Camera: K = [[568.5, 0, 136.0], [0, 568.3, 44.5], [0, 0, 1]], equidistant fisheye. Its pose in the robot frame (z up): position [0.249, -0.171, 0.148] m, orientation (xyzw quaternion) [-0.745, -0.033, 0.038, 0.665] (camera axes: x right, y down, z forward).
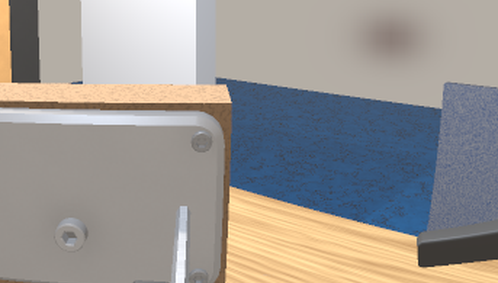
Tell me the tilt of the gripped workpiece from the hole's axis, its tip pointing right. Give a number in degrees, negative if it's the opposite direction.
-1

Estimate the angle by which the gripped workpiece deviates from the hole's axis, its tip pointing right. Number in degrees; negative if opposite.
-1

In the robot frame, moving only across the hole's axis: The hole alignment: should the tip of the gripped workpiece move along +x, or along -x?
-x

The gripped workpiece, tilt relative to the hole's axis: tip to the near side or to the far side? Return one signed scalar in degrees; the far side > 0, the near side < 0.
-1

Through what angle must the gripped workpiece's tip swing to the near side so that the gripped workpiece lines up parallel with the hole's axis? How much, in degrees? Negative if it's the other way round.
-1

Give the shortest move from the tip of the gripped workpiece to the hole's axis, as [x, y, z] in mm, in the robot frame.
[-27.7, 0.0, -9.6]

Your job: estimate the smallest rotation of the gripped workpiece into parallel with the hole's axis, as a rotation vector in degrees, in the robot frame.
[-1, 0, 0]

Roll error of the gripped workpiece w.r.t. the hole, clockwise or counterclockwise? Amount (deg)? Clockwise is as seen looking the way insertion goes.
Can't tell exactly from this view: probably between 6° clockwise and 25° counterclockwise. I'd look again from closer, or from another side.

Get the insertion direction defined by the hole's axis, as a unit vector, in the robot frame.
[0.00, 1.00, 0.00]

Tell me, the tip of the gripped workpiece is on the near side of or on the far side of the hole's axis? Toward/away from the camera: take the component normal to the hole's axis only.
near side

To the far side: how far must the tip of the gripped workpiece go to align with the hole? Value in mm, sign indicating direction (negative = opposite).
16.7

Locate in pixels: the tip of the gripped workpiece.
(183, 211)

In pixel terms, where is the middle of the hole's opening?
(69, 238)

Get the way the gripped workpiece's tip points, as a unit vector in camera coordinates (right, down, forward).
[0.10, -0.14, 0.99]

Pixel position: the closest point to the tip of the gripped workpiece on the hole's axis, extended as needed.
(66, 243)

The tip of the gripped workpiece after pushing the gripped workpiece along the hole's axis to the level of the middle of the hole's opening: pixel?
(183, 206)

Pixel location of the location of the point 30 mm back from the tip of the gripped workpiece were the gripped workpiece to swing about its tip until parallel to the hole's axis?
(179, 275)
